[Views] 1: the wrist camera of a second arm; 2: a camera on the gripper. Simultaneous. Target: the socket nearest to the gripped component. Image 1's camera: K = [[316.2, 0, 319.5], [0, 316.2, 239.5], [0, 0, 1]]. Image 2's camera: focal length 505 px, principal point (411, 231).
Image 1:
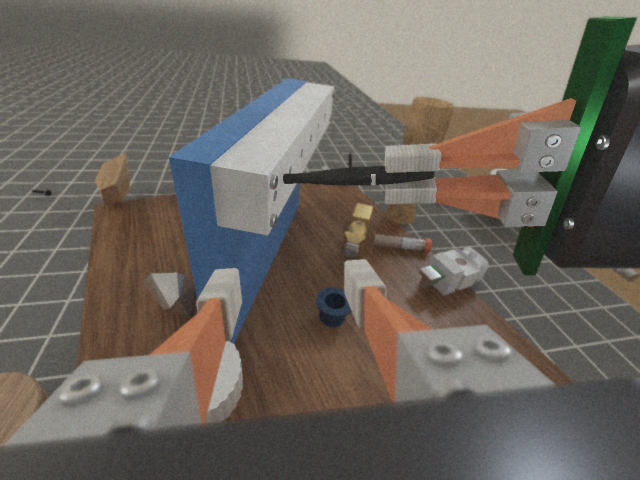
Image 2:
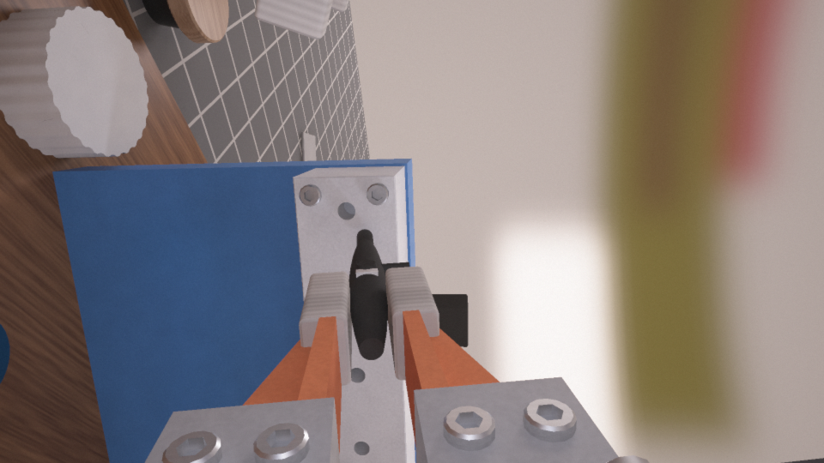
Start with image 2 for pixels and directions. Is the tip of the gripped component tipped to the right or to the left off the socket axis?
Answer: left

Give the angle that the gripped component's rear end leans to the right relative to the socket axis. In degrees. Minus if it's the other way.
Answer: +11.5

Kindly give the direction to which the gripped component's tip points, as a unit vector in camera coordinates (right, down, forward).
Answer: [-0.11, -0.27, 0.96]

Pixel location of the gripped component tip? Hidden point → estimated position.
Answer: (364, 236)

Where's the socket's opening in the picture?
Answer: (346, 211)

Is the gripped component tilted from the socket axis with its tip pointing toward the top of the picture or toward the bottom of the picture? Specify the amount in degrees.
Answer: 2.4° up

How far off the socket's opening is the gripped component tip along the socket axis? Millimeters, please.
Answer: 2.2 mm

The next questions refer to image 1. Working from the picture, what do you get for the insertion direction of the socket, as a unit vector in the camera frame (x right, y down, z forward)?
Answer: [-0.98, -0.19, 0.09]

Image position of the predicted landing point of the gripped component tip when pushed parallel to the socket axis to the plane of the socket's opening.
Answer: (279, 178)

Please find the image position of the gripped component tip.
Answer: (284, 178)

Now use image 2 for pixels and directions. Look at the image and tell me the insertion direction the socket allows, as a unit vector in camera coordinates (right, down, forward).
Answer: [0.09, -0.23, 0.97]

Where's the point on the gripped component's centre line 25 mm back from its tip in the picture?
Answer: (366, 263)

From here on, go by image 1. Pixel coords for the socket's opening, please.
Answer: (275, 195)

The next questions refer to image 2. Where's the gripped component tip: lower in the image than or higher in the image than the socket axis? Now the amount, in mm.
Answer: 7.4 mm lower

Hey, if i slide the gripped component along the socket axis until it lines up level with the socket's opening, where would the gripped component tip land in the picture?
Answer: (366, 234)

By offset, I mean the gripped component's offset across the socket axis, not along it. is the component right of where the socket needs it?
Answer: yes

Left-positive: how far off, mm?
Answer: -6.0 mm

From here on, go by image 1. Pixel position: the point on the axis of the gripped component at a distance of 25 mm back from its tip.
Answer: (334, 177)

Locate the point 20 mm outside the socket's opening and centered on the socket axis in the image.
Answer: (315, 202)

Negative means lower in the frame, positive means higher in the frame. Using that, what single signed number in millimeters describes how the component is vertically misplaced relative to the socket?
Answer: +8.7 mm

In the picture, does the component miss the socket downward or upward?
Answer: It misses upward in the picture.
